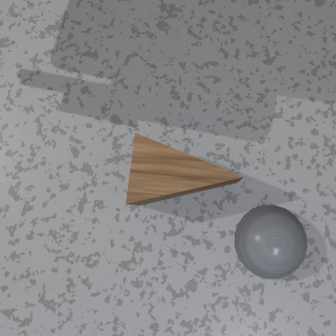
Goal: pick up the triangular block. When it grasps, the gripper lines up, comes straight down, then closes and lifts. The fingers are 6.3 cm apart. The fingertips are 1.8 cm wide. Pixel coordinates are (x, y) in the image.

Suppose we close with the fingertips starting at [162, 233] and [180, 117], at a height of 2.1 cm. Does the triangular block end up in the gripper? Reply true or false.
true
